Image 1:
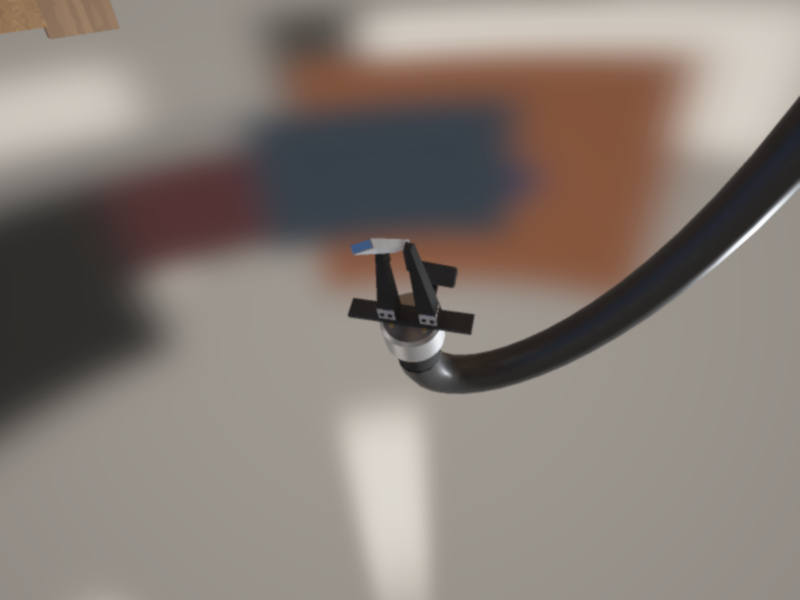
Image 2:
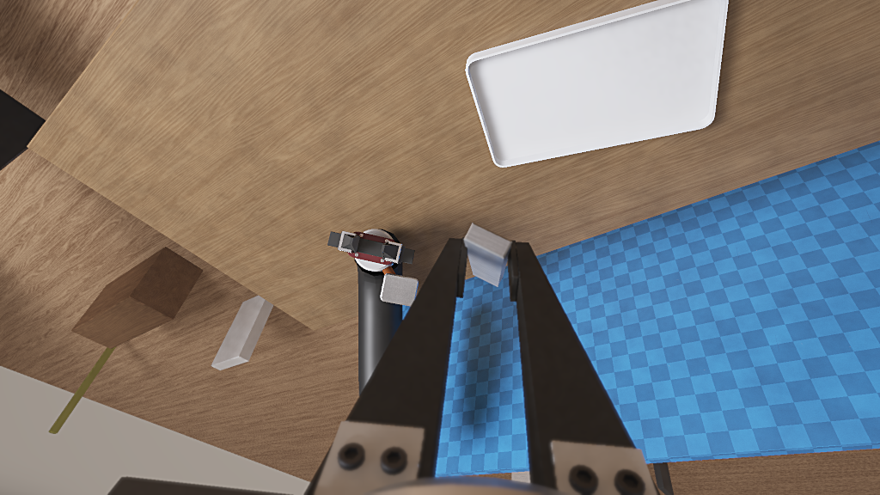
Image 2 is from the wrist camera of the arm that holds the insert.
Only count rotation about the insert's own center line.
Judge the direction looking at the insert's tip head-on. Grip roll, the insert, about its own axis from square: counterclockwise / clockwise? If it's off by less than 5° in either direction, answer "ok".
Counterclockwise
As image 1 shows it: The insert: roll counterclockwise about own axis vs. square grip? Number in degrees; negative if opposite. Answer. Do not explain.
23.3
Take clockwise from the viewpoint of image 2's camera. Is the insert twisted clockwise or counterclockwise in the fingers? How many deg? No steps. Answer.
Clockwise, 23.3°
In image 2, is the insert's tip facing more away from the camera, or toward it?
Away
